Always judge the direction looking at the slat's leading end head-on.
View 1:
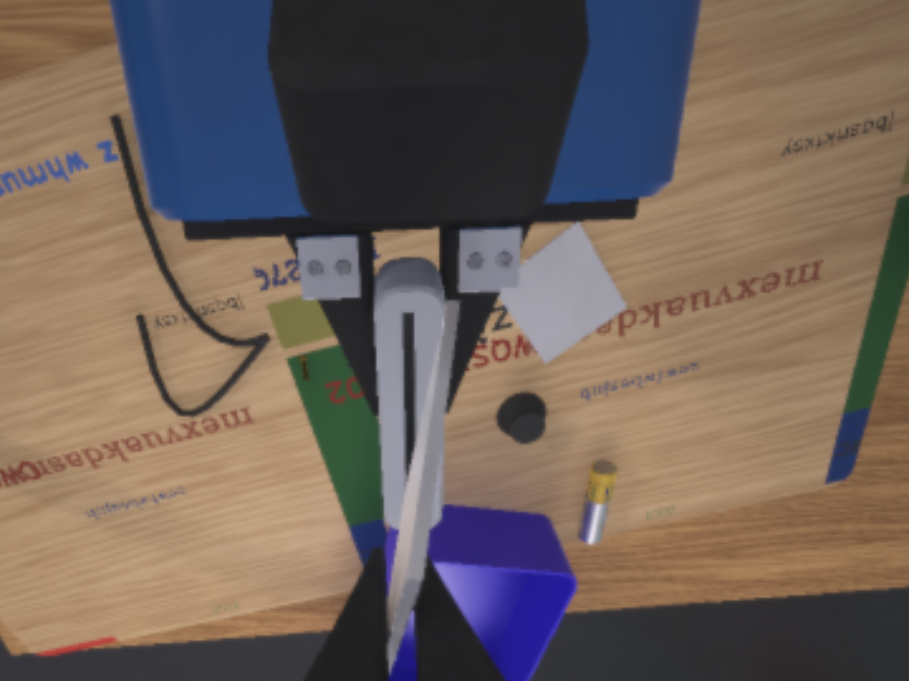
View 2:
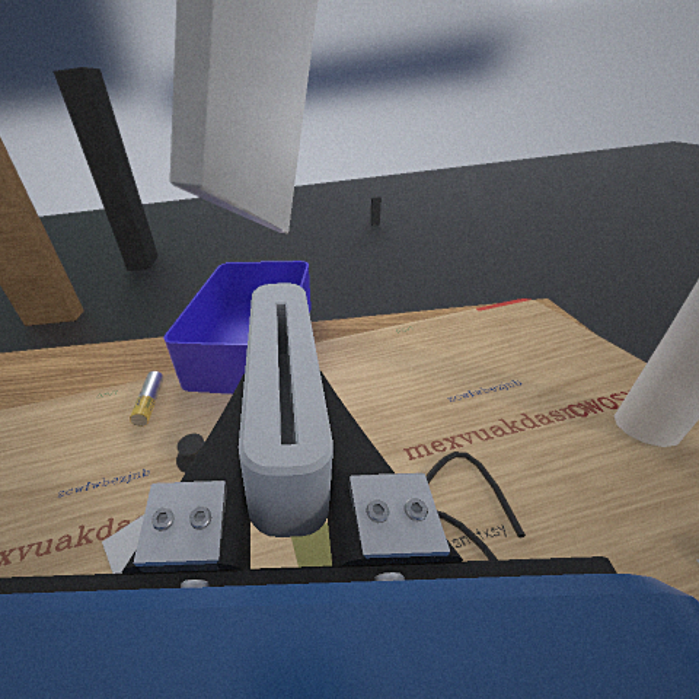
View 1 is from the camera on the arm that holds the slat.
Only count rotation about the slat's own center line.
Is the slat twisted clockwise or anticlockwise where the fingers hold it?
Anticlockwise
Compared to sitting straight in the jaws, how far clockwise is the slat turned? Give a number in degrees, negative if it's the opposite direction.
-7.2
